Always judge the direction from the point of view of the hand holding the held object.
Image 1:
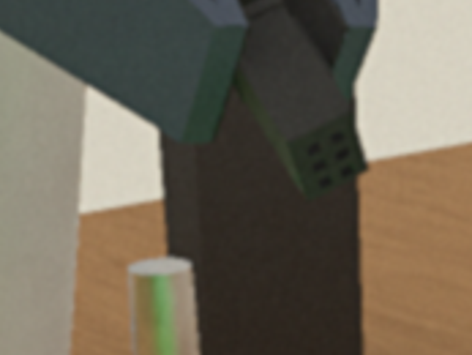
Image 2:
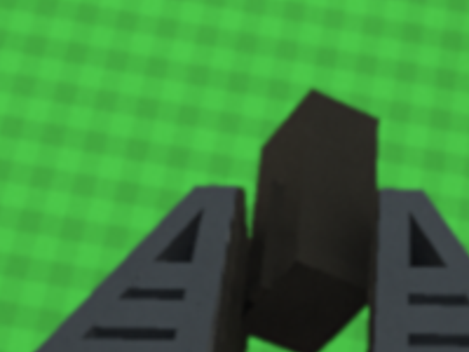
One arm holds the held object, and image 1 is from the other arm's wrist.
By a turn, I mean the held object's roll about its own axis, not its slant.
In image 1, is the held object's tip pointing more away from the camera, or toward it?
Toward

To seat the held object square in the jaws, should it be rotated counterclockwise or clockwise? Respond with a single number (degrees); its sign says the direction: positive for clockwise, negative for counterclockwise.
-32

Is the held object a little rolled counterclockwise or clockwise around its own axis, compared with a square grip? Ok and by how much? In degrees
Clockwise, 32°
